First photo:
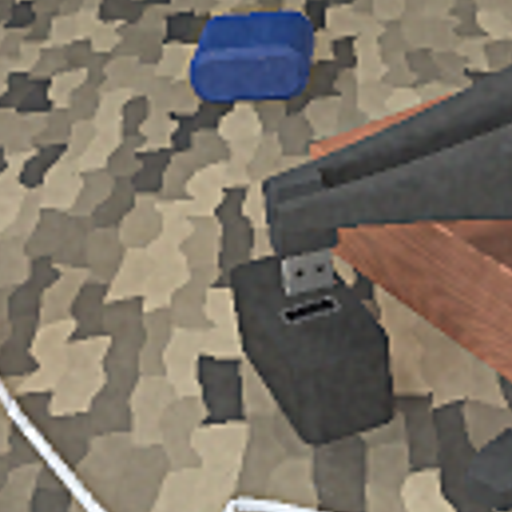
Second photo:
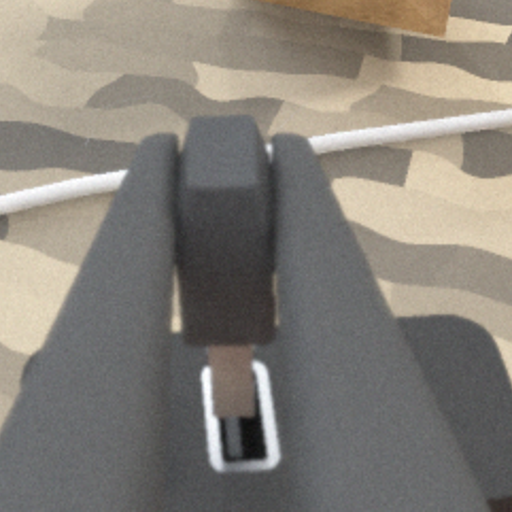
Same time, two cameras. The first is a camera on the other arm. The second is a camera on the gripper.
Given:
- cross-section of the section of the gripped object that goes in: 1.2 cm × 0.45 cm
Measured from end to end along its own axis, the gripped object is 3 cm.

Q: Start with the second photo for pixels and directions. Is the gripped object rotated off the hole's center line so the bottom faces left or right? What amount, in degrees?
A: Right, 2 deg
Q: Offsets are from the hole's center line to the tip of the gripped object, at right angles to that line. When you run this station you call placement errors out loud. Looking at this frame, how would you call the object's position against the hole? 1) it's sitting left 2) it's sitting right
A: 1
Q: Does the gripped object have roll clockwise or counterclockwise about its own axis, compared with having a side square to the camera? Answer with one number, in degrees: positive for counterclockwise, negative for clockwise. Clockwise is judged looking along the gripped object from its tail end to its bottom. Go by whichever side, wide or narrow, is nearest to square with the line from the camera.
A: -2
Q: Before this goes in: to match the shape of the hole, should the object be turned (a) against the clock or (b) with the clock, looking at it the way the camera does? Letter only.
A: a
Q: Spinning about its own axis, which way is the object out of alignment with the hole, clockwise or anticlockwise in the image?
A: It's out clockwise.
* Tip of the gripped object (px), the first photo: (309, 286)
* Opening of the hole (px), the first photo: (309, 310)
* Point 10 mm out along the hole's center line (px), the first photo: (305, 275)
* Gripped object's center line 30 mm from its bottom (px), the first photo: (296, 178)
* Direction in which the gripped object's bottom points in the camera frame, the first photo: [0.08, 0.76, 0.65]
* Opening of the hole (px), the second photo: (239, 414)
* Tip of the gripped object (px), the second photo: (233, 372)
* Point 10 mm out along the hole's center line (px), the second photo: (240, 350)
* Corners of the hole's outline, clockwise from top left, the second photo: (212, 371), (256, 368), (269, 460), (221, 463)
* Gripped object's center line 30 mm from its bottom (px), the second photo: (221, 152)
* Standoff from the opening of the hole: 0.7 cm
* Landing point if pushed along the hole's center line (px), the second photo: (232, 419)
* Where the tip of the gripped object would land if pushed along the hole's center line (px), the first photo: (313, 311)
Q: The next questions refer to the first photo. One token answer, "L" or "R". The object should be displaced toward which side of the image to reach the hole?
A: L
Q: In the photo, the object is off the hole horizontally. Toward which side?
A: The right side
